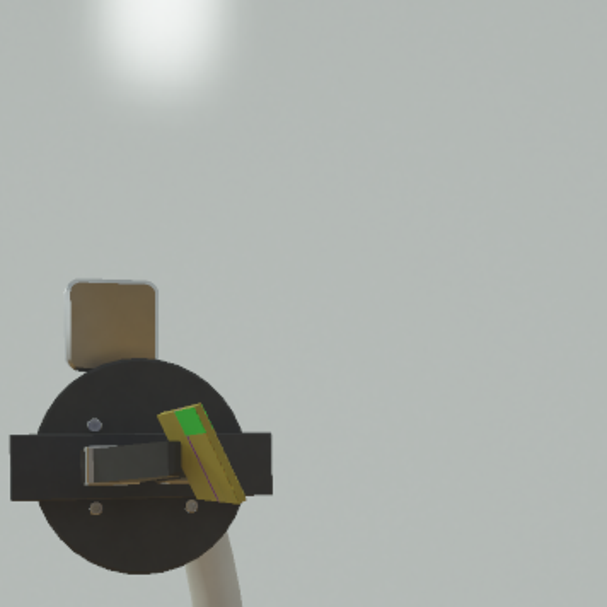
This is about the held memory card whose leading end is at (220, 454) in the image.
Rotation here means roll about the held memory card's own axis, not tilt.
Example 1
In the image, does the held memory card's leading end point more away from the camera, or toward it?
toward
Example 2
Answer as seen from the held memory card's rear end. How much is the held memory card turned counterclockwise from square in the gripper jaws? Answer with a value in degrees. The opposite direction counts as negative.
-26
